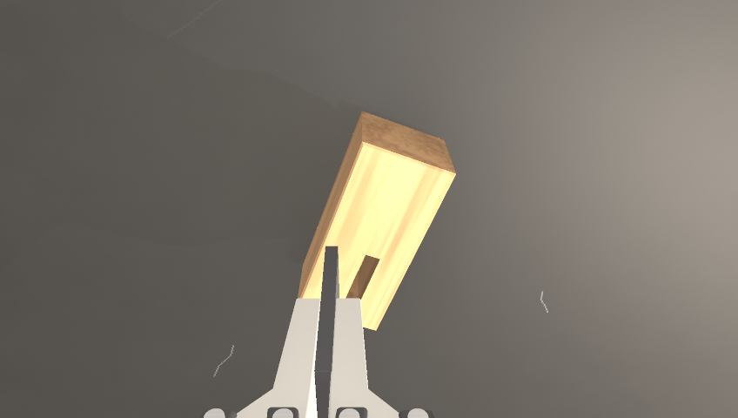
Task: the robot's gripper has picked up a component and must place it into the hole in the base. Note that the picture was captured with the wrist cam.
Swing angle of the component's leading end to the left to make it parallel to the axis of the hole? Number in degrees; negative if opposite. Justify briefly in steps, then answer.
Leading end at (332, 272)
50 mm back along its center line: (325, 382)
If it were straight, that would be at (324, 383)
The difference has a component of 1.8 px to the right
At about 3.71 px/mm, that's 1.8 / 3.71 = 0.5 mm
Its rear end leans asin(0.5 / 50) = 1° that way, so its leading end points to the left
Final answer: -1
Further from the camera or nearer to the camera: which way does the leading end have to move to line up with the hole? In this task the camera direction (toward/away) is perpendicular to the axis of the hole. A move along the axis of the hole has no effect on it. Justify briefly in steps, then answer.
Leading end at (332, 272), hole at (361, 281)
Gap along the axis ≈ 9.2 mm
Pushed straight in, it lands at (333, 257)
Its miss has a component of 23.3 px nearer to the camera
Scale that way ≈ 2.16 px/mm
Offset = 23.3 / 2.16 = 10.8 mm
Final answer: Further
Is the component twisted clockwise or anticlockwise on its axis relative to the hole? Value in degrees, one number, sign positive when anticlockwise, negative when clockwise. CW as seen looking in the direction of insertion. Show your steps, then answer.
Across its leading end, its midline runs from (326, 272) to (338, 272)
Matched to the hole, that would run from (326, 270) to (338, 273)
So it's rolled about 20° anticlockwise
Final answer: 20
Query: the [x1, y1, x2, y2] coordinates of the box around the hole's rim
[343, 254, 380, 306]
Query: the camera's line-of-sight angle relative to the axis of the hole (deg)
38
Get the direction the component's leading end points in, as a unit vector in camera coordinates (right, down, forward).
[-0.01, -0.50, 0.87]
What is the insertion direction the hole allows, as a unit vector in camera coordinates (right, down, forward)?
[0.00, -0.51, 0.86]
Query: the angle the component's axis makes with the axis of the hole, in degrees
1
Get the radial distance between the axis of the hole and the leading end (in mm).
15.1
